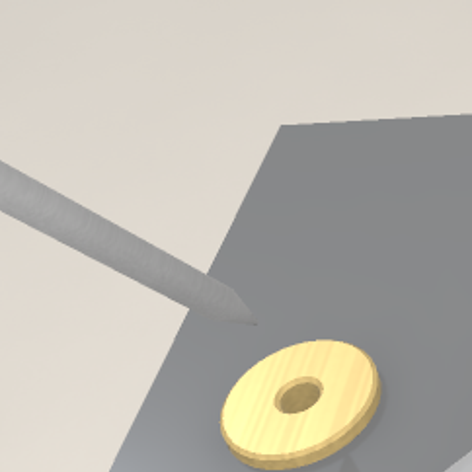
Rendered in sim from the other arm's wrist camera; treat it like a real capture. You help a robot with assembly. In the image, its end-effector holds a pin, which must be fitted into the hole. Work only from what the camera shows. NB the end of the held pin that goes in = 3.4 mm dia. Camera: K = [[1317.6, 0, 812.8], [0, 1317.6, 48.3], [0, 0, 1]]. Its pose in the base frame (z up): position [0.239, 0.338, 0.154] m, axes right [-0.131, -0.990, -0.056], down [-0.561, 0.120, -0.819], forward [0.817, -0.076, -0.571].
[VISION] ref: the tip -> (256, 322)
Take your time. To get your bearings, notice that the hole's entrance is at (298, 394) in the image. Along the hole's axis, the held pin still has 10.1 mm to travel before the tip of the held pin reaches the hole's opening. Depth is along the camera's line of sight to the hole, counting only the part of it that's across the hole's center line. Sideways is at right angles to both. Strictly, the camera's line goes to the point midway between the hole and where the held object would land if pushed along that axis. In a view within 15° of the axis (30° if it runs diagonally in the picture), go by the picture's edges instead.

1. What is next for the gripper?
Swing the pin's upper end 26 deg right and 8 deg away from the camera, pivoting on its tip. Shift the pin 1.0 mm right and 1.3 mm towards the camera. Then slide it straight in.

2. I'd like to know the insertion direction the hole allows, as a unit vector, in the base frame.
[0.00, 0.00, -1.00]

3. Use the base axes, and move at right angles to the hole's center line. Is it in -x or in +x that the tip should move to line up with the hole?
-x

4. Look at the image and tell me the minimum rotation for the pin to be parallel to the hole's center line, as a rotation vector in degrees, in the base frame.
[20, 18, 0]

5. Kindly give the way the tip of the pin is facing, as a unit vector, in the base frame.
[0.30, -0.34, -0.89]

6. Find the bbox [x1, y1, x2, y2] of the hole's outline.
[278, 379, 318, 410]

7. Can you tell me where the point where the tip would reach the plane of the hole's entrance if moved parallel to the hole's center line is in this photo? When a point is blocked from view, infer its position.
(285, 391)

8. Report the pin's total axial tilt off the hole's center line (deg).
27 deg
